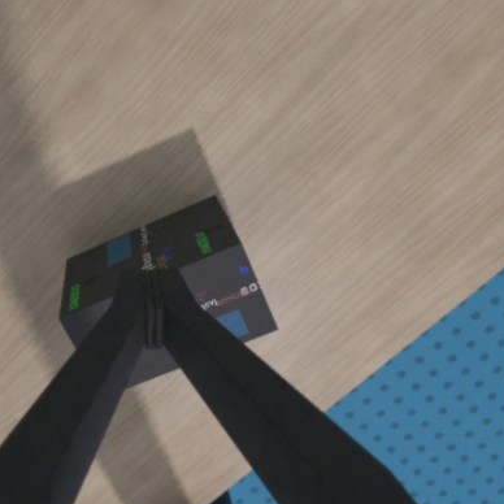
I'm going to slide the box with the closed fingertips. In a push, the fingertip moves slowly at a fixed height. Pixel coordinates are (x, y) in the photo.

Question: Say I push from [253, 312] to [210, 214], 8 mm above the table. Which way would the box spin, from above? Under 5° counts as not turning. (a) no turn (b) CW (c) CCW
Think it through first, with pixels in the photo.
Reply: In the photo, it goes mostly up.
The center of mass is at [162, 290]. Projected to the push's height, it's at [158, 268].
The push's line passes right of the center of mass.
Pushing up, right of the center of mass, turns it counterclockwise.
Answer: c
